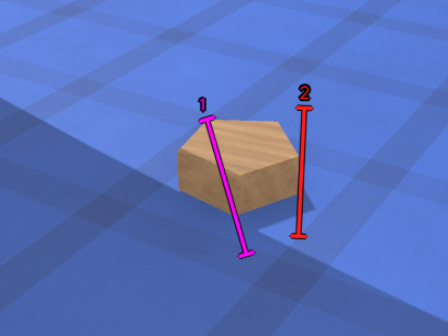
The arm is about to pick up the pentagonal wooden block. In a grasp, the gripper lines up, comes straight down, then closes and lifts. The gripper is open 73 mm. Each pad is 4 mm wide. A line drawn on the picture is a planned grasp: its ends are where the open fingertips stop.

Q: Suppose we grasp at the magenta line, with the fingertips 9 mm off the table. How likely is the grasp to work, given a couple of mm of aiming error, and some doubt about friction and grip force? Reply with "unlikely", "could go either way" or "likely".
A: likely
